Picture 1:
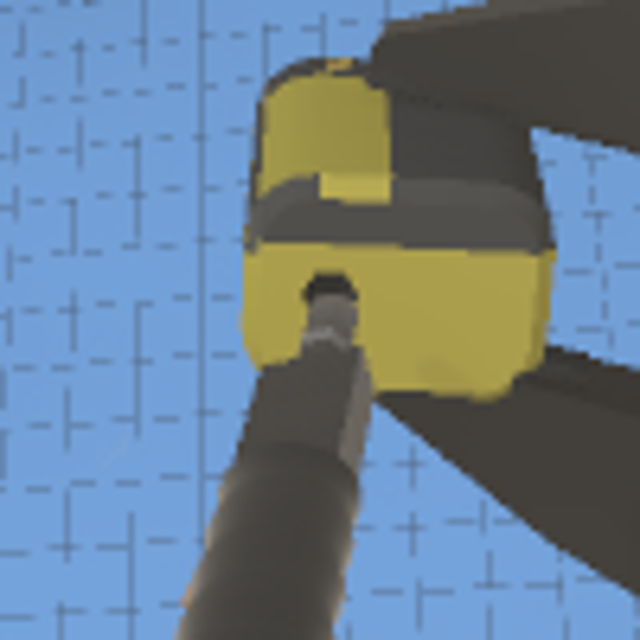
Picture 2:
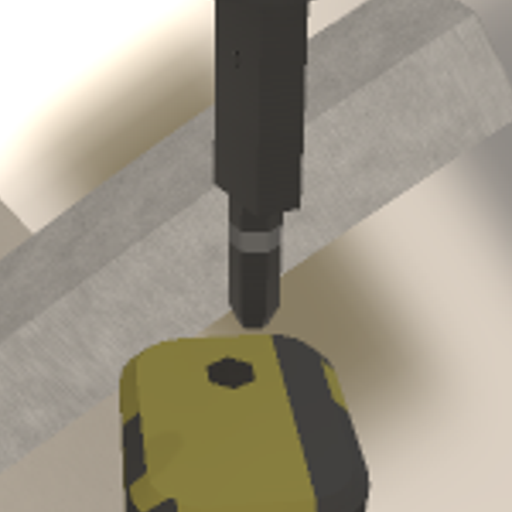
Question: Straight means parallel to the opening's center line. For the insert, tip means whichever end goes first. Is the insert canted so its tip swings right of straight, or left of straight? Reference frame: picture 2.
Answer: Right
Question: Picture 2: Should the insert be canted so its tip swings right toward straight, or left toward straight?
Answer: Left
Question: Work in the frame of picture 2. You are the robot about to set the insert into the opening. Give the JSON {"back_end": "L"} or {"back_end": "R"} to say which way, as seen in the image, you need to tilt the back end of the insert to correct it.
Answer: {"back_end": "R"}
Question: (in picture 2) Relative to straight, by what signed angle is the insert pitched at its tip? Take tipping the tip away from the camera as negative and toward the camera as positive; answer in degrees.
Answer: +6°
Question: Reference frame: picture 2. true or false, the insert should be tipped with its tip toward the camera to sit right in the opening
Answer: false
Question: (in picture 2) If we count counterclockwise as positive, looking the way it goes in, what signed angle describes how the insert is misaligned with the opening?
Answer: 19°
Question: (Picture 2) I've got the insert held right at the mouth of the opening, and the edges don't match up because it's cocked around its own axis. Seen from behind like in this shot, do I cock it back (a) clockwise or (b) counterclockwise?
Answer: a
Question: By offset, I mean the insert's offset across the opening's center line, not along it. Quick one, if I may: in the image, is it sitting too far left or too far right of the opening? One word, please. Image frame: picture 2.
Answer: right
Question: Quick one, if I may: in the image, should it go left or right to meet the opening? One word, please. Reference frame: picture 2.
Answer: left
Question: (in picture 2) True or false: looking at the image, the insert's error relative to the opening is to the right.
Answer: True
